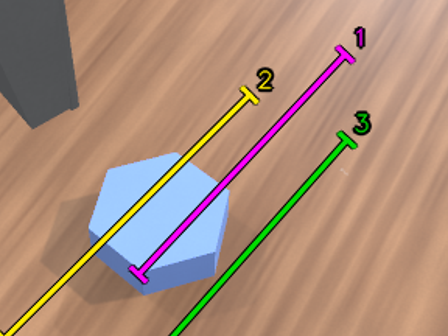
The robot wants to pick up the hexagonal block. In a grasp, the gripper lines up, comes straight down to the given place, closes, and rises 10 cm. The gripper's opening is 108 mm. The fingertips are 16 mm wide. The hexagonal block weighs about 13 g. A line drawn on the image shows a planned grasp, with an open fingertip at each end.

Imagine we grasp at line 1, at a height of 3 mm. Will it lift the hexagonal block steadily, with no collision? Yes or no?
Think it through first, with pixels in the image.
Open fingertips: [138, 274] and [345, 54]
Way in: a finger hits the hexagonal block at [154, 269].
Answer: No
